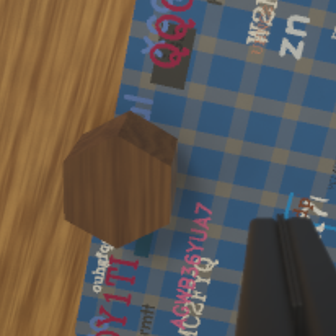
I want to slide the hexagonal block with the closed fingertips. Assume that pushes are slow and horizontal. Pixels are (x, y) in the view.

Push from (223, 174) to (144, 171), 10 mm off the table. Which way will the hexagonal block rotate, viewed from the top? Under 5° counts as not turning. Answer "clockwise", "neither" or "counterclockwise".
neither
